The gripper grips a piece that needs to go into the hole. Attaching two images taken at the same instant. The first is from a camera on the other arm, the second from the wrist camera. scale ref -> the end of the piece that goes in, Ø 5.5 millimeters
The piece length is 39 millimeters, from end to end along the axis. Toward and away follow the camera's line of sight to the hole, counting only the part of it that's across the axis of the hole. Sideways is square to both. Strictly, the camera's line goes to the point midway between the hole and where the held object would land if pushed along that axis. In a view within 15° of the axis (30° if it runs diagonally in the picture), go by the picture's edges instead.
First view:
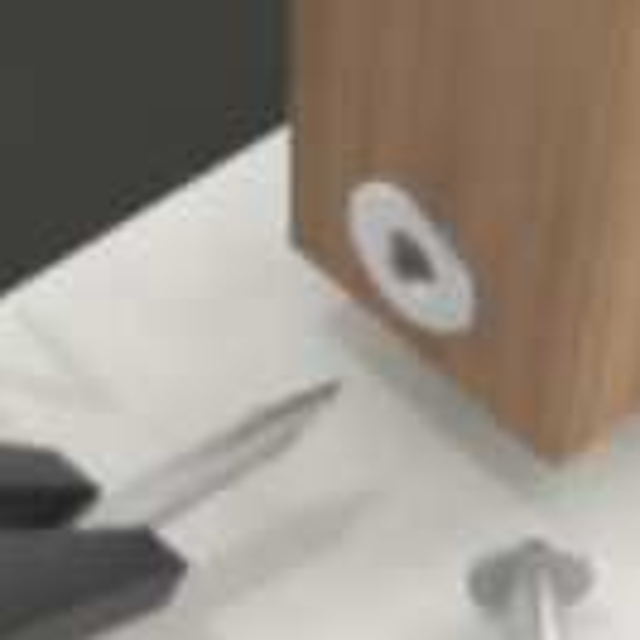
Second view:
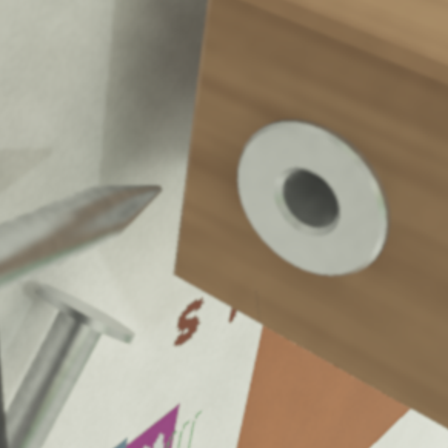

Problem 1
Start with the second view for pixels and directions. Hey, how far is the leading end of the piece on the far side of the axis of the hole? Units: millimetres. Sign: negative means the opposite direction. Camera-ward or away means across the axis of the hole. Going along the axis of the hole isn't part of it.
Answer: 7
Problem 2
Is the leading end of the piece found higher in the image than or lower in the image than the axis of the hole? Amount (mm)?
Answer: 9 mm higher
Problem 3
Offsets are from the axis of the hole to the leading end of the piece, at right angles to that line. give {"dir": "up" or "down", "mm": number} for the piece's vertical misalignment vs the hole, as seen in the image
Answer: {"dir": "up", "mm": 9}
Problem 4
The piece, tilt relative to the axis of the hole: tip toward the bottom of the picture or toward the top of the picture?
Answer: Down
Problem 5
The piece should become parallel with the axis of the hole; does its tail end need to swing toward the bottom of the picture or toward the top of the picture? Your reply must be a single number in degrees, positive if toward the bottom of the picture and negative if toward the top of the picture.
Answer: 8
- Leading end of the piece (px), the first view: (341, 383)
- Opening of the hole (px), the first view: (407, 261)
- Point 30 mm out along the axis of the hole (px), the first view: (160, 440)
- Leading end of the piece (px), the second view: (159, 188)
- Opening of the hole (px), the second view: (306, 202)
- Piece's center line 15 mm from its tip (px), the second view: (51, 235)
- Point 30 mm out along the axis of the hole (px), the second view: (109, 356)
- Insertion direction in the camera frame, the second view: [0.69, -0.39, 0.60]
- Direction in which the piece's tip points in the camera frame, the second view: [0.74, -0.25, 0.62]
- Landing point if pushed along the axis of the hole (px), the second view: (208, 154)
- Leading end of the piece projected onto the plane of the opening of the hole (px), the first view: (403, 337)
